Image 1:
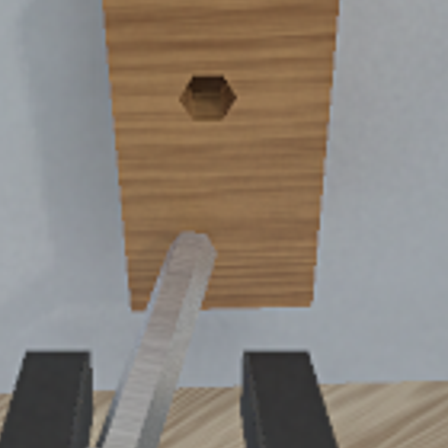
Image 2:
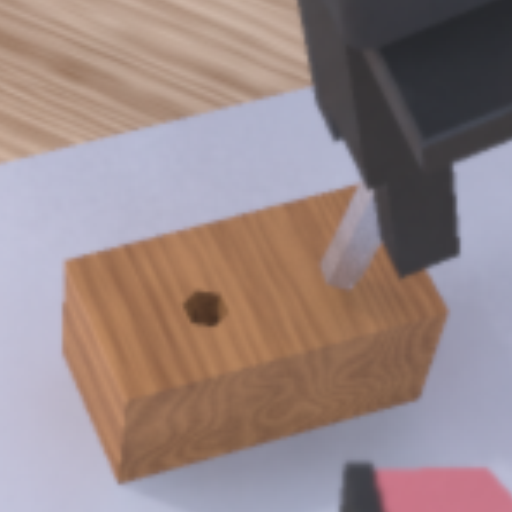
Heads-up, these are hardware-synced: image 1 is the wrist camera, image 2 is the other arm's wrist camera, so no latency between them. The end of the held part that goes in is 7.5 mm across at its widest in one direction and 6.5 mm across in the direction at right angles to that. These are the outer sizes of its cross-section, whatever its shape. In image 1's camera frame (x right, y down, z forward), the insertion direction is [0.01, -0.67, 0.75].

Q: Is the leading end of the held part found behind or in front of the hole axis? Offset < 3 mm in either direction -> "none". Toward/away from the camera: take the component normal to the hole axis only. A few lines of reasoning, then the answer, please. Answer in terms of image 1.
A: Image 1: tip at (193, 247), hole at (207, 98)
Image 2: tip at (340, 271), hole at (205, 308)
Let g be the gap along the axis, d the offset away from image 1's camera, and s the offset to the right in image 1
s ≈ -3.2 mm
In image 1 it looks 22.4 mm out along the axis: 0.46 g + 0.89 d + 0.02 s = 22.4
In image 2 it looks 21.9 mm across the axis (right is positive): 0.87 d - 0.49 s = 21.9
Solving: g = 3.6 mm, d = 23.4 mm
=> behind

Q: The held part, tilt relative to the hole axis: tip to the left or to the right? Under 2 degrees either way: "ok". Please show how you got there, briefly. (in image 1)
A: Tip at (193, 247)
30 mm back along its center line: (148, 382)
If it were straight, that would be at (199, 386)
The difference has a component of 50.8 px to the left
At about 7.61 px/mm, that's 50.8 / 7.61 = 6.7 mm
Its tail end leans asin(6.7 / 30) = 13° that way, so its tip points to the right
=> right
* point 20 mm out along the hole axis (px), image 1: (213, 175)
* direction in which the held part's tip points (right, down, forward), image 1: [0.23, -0.65, 0.73]
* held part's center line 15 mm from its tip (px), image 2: (362, 230)
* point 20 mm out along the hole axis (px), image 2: (217, 232)
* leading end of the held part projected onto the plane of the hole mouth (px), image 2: (337, 286)
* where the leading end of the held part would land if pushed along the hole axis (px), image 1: (193, 233)
